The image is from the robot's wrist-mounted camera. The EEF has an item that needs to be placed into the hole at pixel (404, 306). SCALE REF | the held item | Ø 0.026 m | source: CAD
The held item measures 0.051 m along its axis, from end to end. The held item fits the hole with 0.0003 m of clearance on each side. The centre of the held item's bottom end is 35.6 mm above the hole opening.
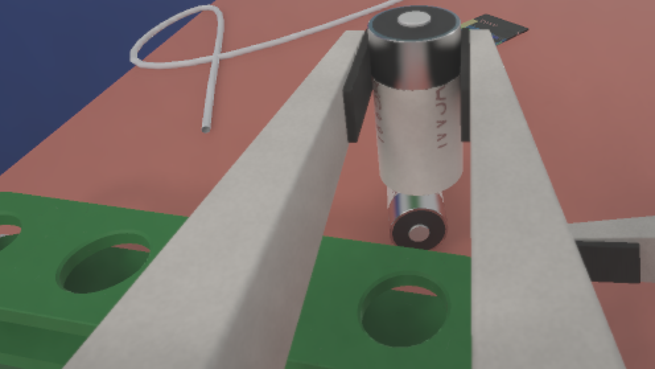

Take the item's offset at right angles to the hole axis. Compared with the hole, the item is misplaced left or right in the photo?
Right
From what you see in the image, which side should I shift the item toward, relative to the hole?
The left
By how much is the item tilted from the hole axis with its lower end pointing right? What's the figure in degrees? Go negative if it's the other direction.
+1
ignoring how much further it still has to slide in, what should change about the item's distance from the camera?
make it closer
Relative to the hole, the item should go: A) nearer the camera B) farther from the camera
A
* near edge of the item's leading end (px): [423, 196]
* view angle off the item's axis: 53°
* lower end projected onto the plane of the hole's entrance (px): [424, 256]
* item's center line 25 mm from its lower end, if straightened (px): [419, 99]
